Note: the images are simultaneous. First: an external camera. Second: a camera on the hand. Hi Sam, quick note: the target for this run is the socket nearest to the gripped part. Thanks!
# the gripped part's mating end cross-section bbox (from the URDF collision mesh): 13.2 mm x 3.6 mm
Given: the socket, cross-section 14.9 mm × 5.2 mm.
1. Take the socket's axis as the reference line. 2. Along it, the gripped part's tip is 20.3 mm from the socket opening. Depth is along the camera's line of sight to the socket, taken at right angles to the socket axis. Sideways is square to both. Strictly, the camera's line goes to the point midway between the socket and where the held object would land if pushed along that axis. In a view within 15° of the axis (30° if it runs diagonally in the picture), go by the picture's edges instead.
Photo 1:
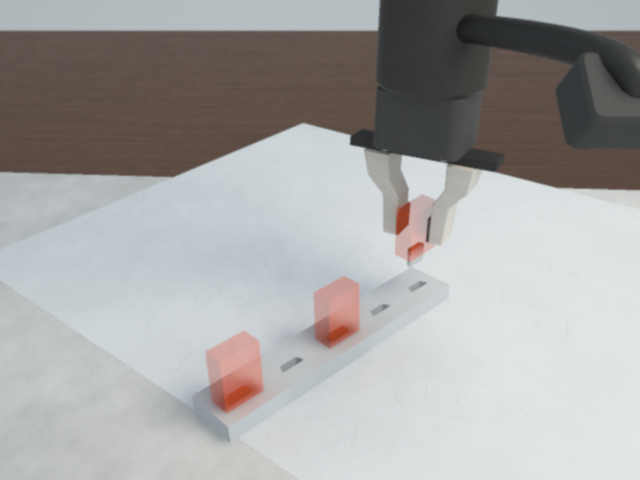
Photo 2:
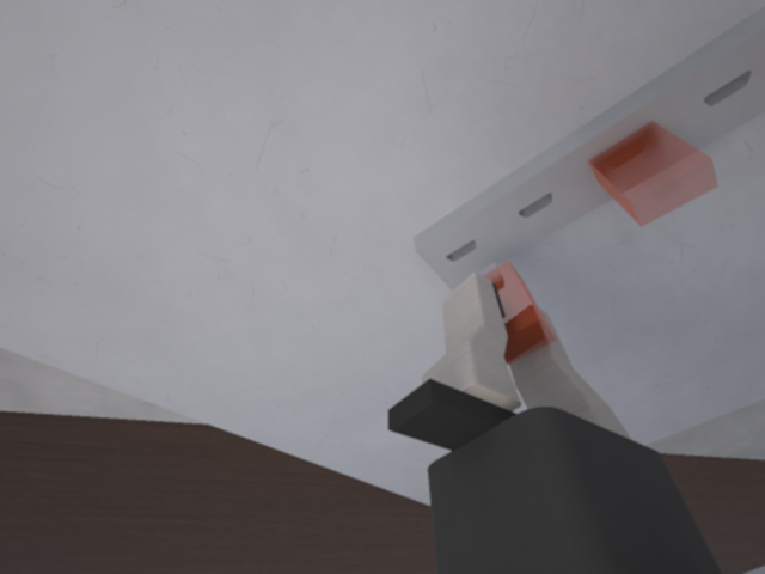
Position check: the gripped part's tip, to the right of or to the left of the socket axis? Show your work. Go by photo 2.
Leading end at (482, 273), socket at (462, 251)
Gap along the axis ≈ 20.3 mm
Pushed straight in, it lands at (471, 244)
Its miss has a component of 11.0 px to the right
Scale that way ≈ 2.3 px/mm
Offset = 11.0 / 2.3 = 4.8 mm
Final answer: right
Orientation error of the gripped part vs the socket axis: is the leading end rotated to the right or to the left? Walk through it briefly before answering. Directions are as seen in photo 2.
Leading end at (482, 273)
30 mm back along its center line: (504, 323)
If it were straight, that would be at (503, 327)
The difference has a component of 2.8 px to the right
At about 2.97 px/mm, that's 2.8 / 2.97 = 0.9 mm
Its back end leans asin(0.9 / 30) = 2° that way, so its leading end points to the left
Final answer: left
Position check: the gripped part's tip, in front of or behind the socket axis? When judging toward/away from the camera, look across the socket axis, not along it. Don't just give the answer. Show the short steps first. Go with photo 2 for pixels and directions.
Photo 2: leading end at (482, 273), socket at (462, 251)
Photo 1: leading end at (414, 262), socket at (416, 286)
Let g be the gap along the axis, d the offset away from photo 2's camera, and s the offset to the right in photo 2
s ≈ 4.8 mm
In photo 2 it looks 10.8 mm out along the axis: 0.63 g + 0.78 d - 0.02 s = 10.8
In photo 1 it looks -2.3 mm across the axis (right is positive): -0.61 d - 0.79 s = -2.3
Solving: g = 20.3 mm, d = -2.4 mm
Final answer: in front
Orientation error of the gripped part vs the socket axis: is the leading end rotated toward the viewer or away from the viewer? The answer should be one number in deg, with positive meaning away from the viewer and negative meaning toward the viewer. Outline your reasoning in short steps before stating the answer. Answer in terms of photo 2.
Leading end at (482, 273)
30 mm back along its center line: (504, 323)
If it were straight, that would be at (503, 327)
The difference has a component of 3.0 px toward the viewer
At about 1.87 px/mm, that's 3.0 / 1.87 = 1.6 mm
Its back end leans asin(1.6 / 30) = 3° that way, so its leading end points away from the viewer
Final answer: 3
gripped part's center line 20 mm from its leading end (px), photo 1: (415, 235)
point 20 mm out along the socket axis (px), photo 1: (418, 259)
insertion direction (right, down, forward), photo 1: [0.03, 0.87, 0.49]
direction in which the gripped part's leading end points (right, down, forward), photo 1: [0.03, 0.84, 0.54]
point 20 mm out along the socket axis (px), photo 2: (472, 280)
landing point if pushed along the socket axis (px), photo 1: (412, 289)
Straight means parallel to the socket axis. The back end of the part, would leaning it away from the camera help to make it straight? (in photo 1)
Yes
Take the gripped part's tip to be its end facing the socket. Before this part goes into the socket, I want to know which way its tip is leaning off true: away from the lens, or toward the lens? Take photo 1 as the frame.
Away from the lens
